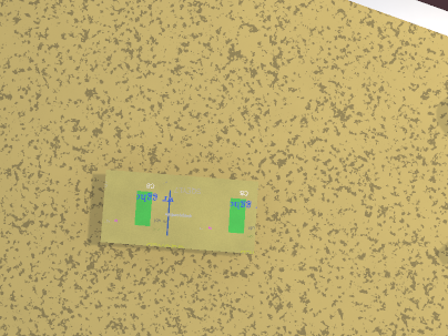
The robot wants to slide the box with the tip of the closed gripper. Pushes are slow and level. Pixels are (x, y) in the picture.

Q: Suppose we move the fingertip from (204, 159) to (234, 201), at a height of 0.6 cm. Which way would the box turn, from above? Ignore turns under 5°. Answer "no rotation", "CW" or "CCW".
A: CW
